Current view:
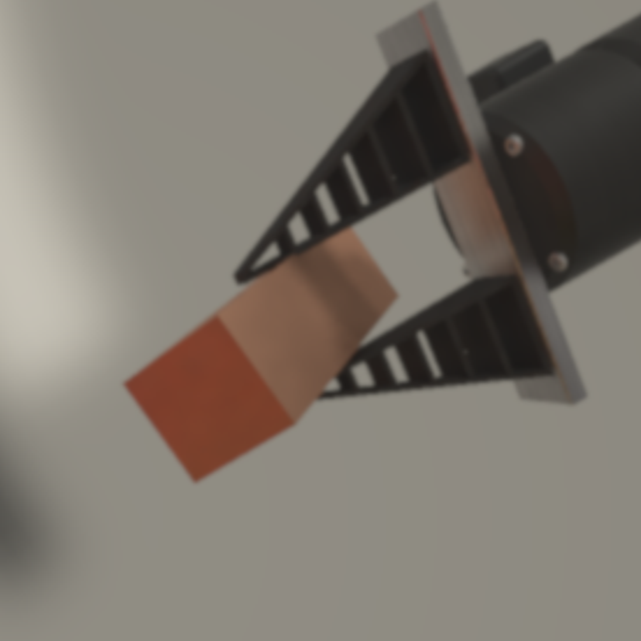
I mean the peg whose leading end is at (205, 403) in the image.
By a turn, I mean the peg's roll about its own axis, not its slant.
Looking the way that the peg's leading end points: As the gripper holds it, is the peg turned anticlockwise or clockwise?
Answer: Clockwise

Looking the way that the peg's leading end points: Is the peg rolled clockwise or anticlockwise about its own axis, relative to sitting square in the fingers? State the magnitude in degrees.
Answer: Clockwise, 12°

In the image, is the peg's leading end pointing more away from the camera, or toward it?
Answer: Toward

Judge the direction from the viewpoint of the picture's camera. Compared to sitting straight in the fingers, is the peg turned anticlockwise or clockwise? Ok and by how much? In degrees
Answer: Anticlockwise, 12°
